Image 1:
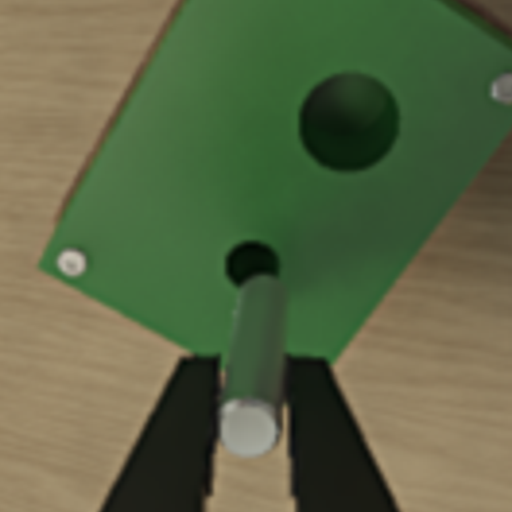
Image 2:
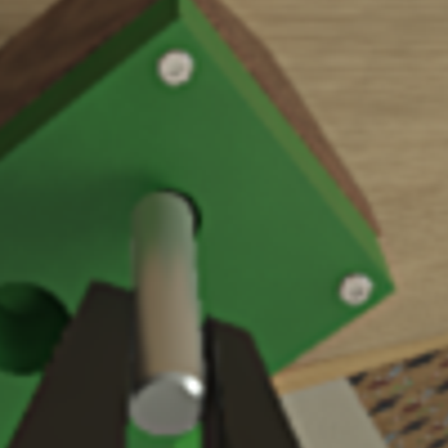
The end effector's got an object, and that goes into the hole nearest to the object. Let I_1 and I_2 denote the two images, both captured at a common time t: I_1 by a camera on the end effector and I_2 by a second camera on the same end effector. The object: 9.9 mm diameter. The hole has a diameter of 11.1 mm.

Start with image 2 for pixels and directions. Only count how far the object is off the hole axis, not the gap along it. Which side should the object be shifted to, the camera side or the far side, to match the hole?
The far side, 3.7 mm.

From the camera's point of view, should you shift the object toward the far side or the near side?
The far side

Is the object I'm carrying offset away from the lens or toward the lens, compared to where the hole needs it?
It's offset toward the lens.

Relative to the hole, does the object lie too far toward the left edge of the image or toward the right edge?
It lies too far toward the left edge.

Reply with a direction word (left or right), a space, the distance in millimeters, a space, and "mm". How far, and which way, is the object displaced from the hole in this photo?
left 1.2 mm

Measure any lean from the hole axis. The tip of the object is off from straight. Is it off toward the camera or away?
toward
